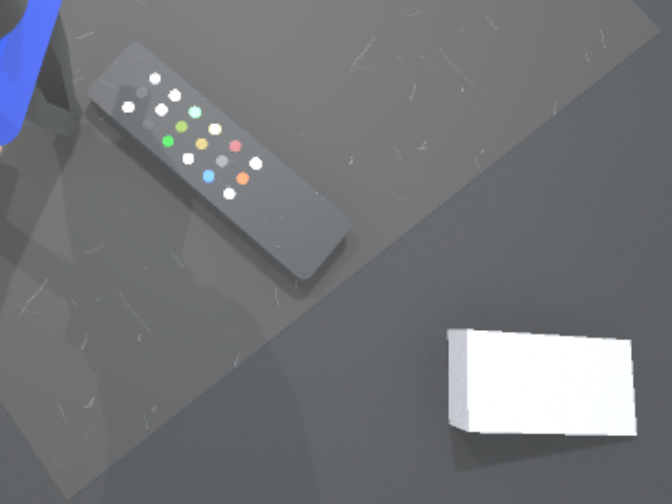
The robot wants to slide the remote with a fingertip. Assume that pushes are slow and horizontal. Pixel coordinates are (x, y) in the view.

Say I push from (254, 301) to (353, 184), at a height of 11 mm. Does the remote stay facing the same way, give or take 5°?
No.
